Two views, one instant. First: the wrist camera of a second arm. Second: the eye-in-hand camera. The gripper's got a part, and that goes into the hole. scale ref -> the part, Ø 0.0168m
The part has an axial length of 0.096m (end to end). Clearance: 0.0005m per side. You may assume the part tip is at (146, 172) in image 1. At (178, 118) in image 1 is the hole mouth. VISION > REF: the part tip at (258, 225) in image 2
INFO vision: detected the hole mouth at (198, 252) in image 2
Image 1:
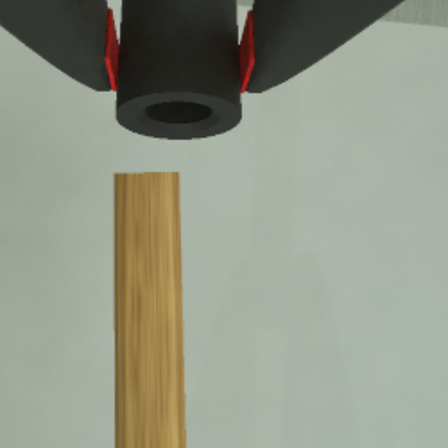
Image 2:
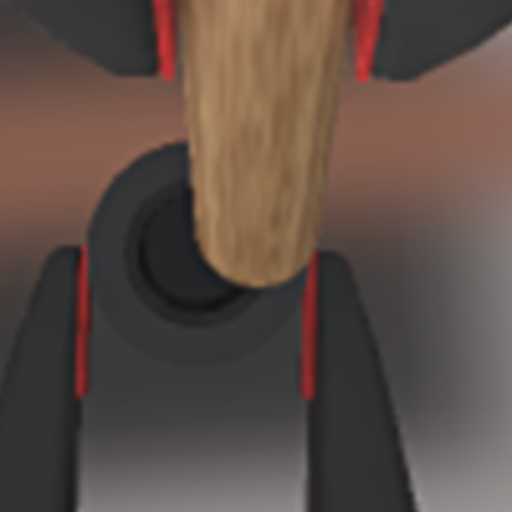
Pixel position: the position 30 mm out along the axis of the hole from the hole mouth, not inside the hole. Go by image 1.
(177, 236)
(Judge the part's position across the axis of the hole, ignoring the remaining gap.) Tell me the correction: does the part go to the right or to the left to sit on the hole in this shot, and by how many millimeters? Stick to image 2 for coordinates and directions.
To the left, 8 millimeters
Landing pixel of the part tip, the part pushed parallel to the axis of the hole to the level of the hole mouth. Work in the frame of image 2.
(254, 225)
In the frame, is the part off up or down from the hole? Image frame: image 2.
up
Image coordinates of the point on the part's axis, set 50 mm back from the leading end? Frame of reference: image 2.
(262, 96)
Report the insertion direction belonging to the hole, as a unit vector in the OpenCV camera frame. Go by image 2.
[-0.04, 0.13, 0.99]
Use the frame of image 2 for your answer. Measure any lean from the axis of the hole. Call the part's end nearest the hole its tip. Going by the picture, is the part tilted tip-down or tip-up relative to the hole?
tip-down
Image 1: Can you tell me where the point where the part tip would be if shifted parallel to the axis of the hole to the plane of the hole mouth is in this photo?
(147, 123)
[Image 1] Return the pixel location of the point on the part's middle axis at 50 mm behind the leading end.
(149, 384)
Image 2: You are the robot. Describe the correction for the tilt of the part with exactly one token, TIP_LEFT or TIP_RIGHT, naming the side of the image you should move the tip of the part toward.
TIP_LEFT
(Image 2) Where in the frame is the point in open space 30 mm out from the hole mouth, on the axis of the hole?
(199, 256)
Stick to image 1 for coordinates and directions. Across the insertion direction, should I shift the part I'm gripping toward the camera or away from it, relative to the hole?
I should shift it toward the camera.
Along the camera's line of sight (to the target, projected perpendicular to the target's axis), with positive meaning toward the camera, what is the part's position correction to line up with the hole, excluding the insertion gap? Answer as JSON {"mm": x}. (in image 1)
{"mm": 4}
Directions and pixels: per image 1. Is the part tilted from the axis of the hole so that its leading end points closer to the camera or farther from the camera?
Closer
